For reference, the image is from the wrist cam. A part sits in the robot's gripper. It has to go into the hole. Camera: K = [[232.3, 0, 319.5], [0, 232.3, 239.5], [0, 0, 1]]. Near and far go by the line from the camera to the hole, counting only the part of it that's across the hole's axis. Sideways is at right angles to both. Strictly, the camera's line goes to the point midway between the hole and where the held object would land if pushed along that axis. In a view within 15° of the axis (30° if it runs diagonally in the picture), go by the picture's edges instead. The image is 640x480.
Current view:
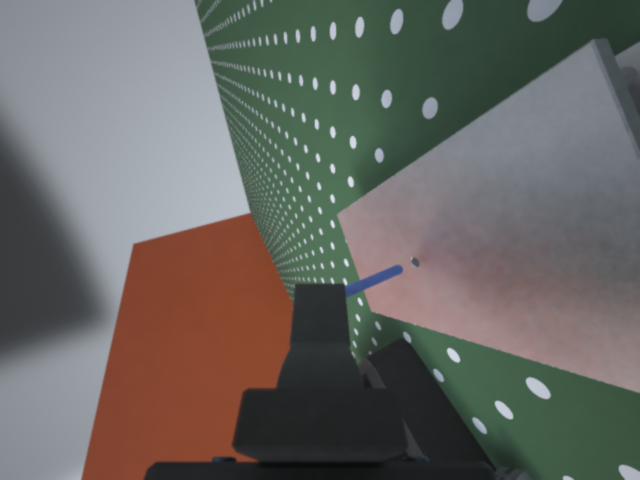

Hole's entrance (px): [414, 262]
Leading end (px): [401, 267]
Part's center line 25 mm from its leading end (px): [354, 288]
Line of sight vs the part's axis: 56°
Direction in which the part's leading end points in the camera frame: [0.90, -0.30, 0.32]
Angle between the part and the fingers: 64°
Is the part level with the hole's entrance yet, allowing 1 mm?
No
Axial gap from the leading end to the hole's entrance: 7.8 mm
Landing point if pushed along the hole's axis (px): [414, 262]
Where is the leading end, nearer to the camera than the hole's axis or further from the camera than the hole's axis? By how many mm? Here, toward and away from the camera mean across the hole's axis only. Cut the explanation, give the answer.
0.0 mm
